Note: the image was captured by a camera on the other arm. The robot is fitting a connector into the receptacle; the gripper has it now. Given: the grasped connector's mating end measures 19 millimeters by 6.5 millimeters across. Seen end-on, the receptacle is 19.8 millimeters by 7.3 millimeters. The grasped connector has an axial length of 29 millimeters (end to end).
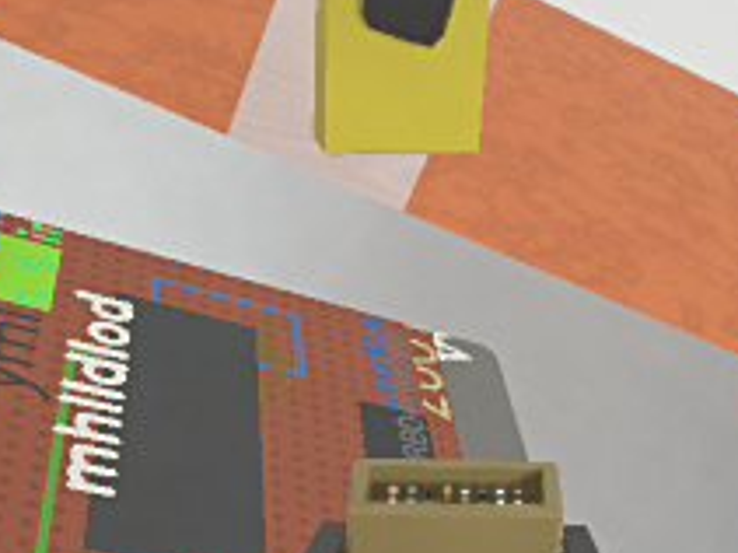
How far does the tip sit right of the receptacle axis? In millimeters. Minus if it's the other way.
-7
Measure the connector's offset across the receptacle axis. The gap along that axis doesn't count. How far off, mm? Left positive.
7 mm
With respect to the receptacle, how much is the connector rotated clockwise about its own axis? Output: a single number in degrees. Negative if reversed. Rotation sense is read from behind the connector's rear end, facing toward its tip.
-17
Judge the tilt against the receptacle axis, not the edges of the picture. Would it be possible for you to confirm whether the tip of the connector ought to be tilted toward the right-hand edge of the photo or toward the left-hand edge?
It ought to be tilted toward the right-hand edge.
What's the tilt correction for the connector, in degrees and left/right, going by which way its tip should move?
2° right
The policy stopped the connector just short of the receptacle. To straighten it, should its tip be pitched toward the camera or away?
Its tip should be pitched away from the camera.
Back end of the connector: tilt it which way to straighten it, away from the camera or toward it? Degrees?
Toward the camera, 2°
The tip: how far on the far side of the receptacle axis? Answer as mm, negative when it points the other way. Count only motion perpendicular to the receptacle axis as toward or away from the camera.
32
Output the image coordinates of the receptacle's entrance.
(456, 484)
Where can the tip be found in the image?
(396, 146)
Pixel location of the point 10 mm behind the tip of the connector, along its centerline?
(400, 65)
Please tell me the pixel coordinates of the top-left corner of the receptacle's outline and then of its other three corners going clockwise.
(369, 465), (543, 468), (546, 505), (364, 501)
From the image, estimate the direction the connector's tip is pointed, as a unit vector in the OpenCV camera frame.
[-0.11, 0.90, 0.43]
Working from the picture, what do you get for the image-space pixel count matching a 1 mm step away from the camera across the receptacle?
5.0
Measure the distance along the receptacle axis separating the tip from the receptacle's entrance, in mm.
28 mm
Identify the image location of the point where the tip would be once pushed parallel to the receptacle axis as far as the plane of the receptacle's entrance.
(396, 348)
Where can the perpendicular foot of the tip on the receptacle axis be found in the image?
(462, 255)
